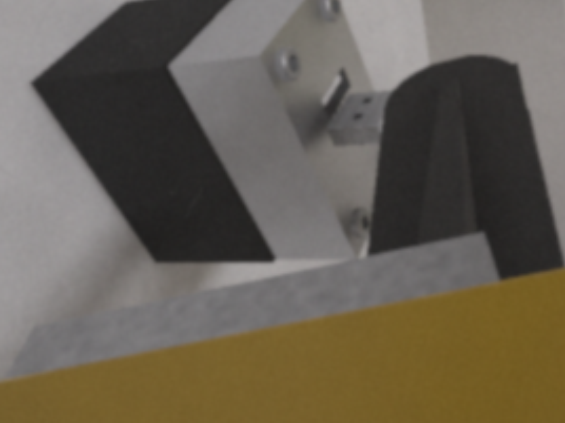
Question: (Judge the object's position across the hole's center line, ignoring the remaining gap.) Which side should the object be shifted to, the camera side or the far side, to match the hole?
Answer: The far side, 2.7 mm.

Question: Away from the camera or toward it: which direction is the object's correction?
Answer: Away from the camera.

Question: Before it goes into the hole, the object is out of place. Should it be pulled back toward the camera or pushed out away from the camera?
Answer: Pushed out

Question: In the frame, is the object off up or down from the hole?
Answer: down
